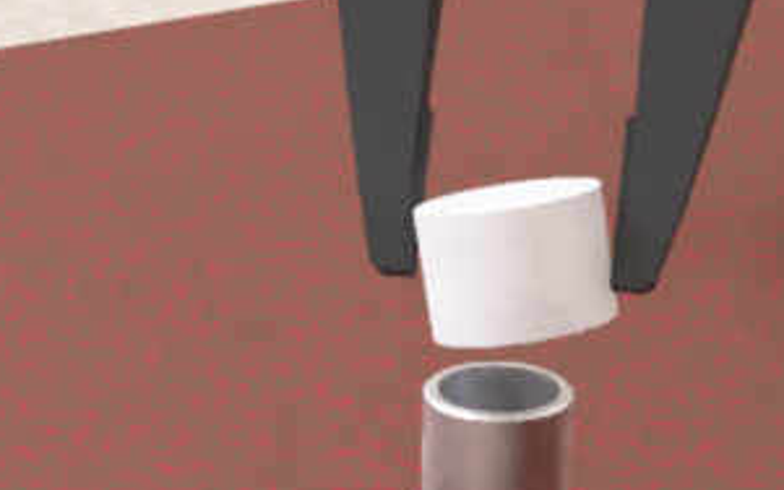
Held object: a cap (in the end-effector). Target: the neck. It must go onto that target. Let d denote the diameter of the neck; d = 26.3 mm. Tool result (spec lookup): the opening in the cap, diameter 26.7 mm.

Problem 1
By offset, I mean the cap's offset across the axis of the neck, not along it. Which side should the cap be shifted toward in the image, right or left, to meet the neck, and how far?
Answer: Left, 4.4 mm

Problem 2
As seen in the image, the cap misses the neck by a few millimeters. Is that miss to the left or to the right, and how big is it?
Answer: To the right, 4.4 mm

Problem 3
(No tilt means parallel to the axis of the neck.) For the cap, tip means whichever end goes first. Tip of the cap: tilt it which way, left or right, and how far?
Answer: 10° to the left

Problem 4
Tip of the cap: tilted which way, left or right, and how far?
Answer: 10° to the right

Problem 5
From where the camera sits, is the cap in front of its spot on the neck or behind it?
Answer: in front

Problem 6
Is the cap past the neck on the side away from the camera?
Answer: No

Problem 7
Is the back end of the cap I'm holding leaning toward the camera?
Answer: No.
